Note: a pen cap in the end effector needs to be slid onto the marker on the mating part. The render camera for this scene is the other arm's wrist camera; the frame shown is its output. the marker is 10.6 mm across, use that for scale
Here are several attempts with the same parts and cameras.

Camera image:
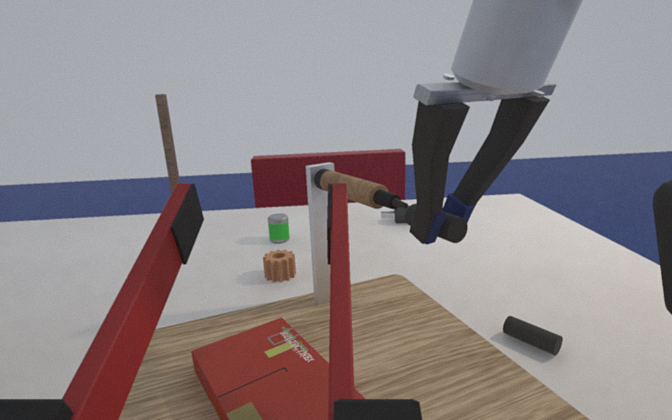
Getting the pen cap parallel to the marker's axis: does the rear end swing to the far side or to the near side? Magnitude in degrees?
Far side, 5.9°
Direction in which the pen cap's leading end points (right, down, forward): [-0.45, -0.21, 0.87]
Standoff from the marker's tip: 6.6 mm

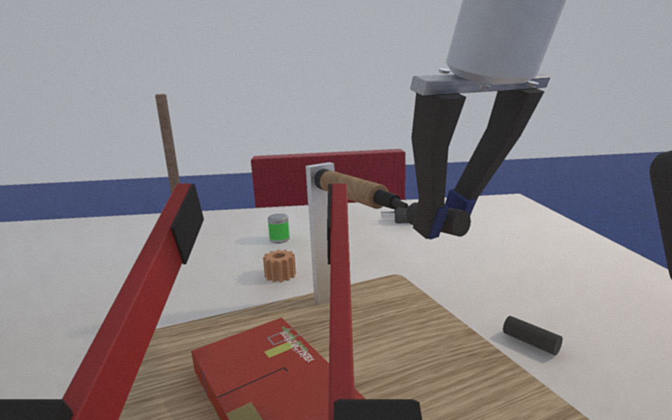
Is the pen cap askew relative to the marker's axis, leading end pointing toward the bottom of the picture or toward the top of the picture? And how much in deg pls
Down, 4.6°
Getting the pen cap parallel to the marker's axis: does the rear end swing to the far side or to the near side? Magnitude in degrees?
Far side, 3.6°
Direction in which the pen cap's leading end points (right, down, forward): [-0.51, -0.14, 0.85]
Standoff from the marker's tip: 5.9 mm

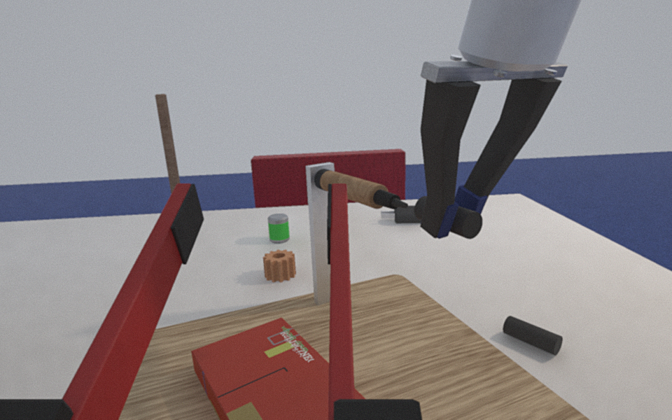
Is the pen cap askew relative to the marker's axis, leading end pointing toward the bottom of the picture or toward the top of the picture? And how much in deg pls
Up, 1.8°
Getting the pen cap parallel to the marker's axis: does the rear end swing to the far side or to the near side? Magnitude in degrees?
Far side, 2.6°
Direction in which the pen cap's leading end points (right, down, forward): [-0.49, -0.25, 0.83]
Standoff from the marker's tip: 16.9 mm

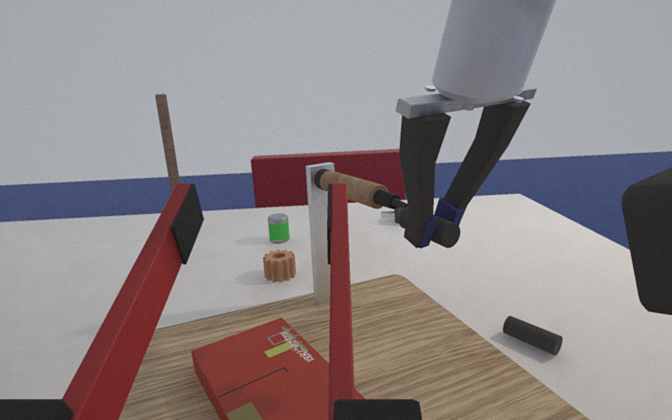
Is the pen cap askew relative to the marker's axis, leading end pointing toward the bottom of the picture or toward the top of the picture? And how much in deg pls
Up, 2.1°
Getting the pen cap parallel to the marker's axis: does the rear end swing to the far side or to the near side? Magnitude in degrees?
Far side, 1.3°
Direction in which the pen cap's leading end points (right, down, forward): [-0.51, -0.26, 0.82]
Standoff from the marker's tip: 0.4 mm

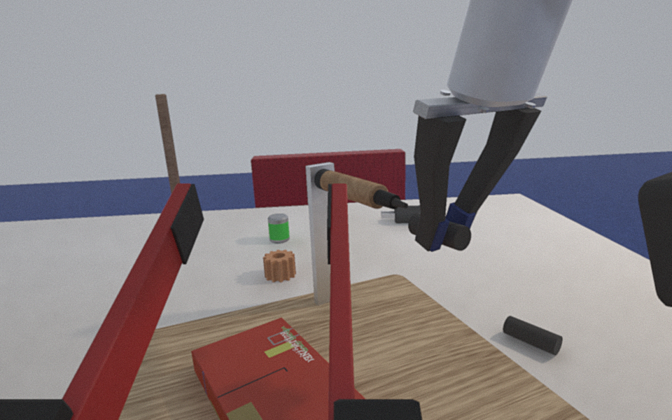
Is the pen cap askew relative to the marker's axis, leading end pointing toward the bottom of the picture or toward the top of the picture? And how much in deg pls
Down, 1.6°
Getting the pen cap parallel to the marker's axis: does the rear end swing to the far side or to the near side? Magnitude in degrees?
Far side, 0.9°
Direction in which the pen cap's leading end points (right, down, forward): [-0.54, -0.20, 0.82]
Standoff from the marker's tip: 2.6 mm

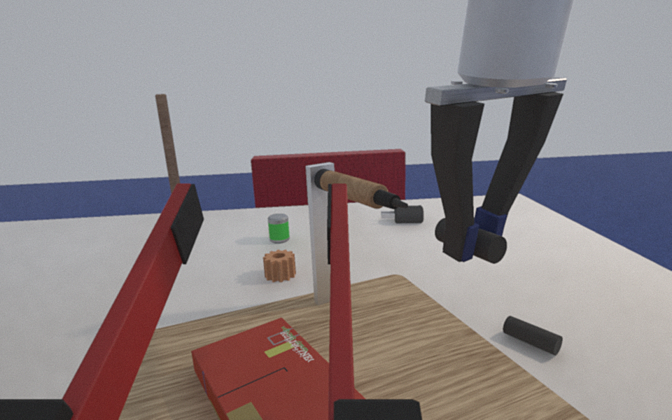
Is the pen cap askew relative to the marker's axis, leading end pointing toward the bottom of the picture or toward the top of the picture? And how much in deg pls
Up, 1.2°
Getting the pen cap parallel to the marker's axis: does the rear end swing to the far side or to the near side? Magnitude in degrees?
Far side, 2.6°
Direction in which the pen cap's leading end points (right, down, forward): [-0.50, -0.24, 0.83]
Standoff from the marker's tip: 28.3 mm

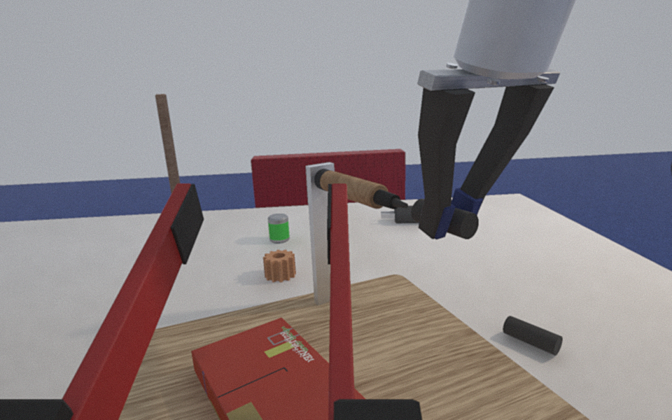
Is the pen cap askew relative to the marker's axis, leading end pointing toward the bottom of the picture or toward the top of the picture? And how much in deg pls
0.0°
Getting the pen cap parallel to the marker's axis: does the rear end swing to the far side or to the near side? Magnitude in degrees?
0.0°
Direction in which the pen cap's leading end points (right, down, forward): [-0.54, -0.23, 0.81]
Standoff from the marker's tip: 11.6 mm
